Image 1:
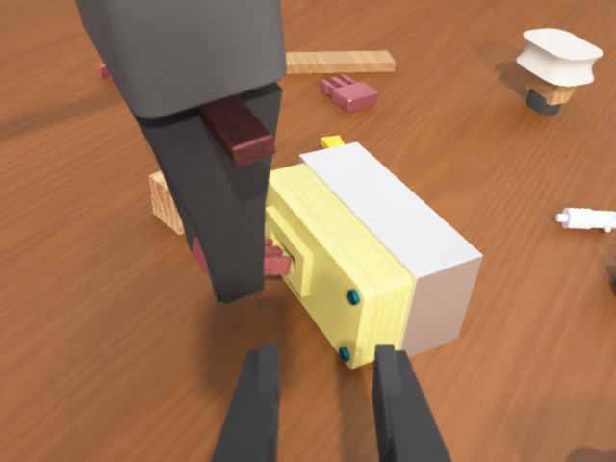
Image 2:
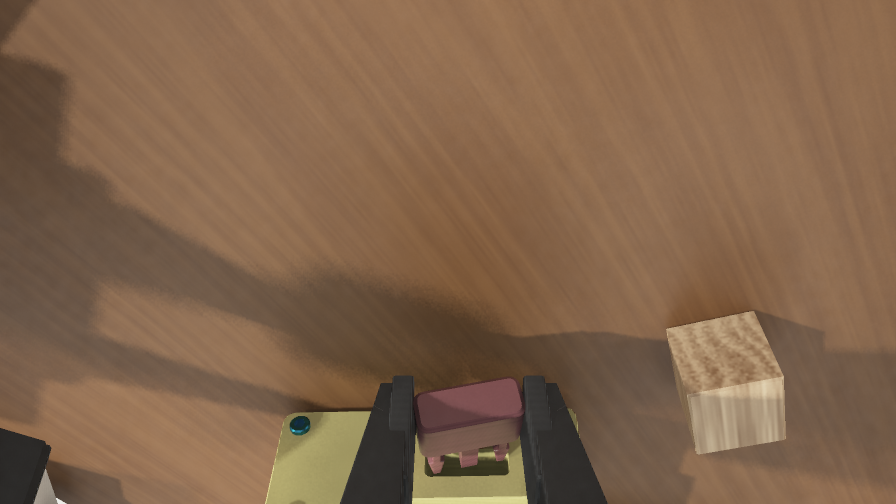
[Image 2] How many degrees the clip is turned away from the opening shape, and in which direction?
11.1° counterclockwise
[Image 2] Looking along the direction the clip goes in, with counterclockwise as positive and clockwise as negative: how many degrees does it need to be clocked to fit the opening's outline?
-11.1°
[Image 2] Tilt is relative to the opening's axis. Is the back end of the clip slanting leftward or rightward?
It slants rightward.
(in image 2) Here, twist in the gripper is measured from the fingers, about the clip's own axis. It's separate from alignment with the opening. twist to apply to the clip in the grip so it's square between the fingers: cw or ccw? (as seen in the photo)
cw
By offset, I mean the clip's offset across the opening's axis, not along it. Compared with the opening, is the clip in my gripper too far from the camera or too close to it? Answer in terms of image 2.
It's too far from the camera.
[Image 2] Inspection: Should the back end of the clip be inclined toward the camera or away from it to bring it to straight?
The back end should be inclined 15.3° away from the camera.
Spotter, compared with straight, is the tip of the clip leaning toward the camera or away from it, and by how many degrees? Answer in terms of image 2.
Away from the camera, 15.3°
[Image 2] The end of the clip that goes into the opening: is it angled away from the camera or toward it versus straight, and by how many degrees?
Away from the camera, 15.3°
